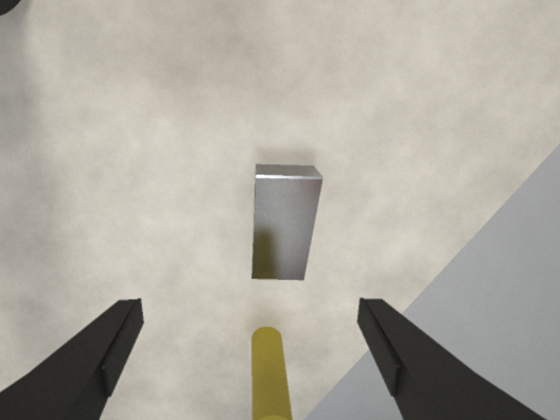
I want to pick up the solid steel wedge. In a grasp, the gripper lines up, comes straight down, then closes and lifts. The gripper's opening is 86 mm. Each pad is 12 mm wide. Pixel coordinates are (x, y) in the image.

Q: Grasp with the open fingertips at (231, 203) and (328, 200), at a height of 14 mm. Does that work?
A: Yes.
